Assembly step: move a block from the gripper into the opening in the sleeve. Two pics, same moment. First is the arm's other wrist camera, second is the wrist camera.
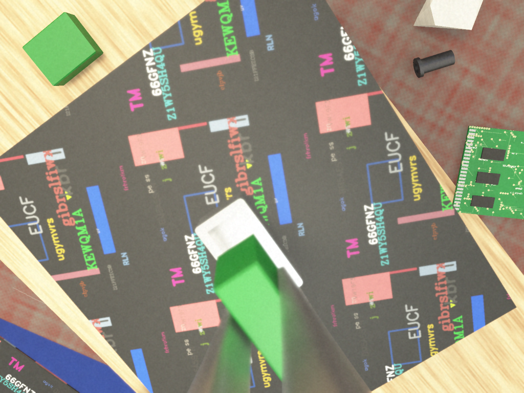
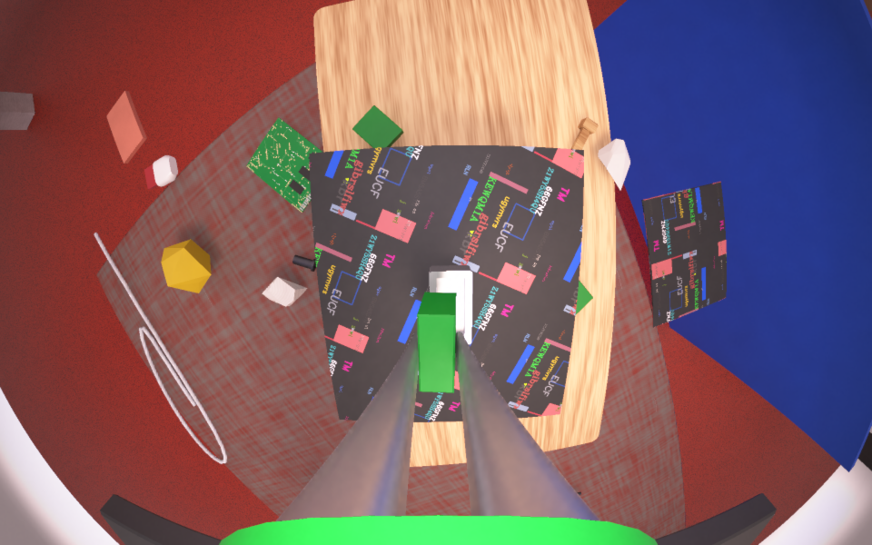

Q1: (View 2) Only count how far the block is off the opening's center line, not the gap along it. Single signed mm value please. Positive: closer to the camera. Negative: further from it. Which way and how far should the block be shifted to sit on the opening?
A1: -2
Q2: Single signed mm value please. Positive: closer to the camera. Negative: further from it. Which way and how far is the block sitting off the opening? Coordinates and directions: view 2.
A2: 2
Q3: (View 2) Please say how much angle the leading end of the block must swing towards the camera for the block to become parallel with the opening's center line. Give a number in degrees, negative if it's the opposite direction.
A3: 0
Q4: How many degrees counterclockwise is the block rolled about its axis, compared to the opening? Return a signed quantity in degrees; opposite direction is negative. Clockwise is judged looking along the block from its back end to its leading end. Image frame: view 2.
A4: -1
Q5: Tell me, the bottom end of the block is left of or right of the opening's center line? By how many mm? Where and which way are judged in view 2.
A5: 5 mm left
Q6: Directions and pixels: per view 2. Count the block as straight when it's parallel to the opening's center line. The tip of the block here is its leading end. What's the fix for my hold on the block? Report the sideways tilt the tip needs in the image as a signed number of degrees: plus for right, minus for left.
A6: -4°
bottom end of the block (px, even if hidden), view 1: (264, 284)
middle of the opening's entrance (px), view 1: (249, 256)
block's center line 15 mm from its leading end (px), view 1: (268, 306)
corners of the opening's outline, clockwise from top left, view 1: (206, 232), (239, 210), (290, 281), (259, 301)
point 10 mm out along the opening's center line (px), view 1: (248, 268)
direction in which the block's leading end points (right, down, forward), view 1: [-0.05, -0.20, 0.98]
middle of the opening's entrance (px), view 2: (451, 309)
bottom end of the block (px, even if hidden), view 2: (440, 327)
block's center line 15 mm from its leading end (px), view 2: (438, 343)
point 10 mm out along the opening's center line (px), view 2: (451, 317)
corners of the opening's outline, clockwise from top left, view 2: (436, 278), (465, 277), (464, 338), (437, 339)
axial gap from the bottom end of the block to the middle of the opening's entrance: 26 mm
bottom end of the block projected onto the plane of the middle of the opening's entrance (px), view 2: (440, 305)
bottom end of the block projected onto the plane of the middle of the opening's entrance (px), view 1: (265, 253)
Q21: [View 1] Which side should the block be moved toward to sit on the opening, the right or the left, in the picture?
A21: left
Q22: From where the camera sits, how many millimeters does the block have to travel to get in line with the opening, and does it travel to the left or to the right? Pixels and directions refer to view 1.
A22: 5 mm, to the left
